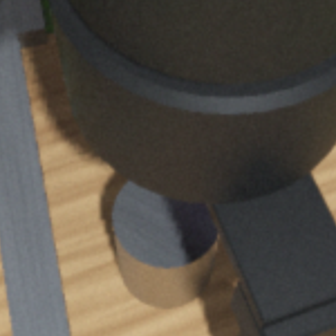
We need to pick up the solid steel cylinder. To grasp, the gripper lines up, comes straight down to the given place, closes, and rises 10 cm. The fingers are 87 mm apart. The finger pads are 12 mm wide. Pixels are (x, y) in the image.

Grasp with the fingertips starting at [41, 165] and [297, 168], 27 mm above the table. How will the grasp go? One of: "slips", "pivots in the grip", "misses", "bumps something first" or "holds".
misses
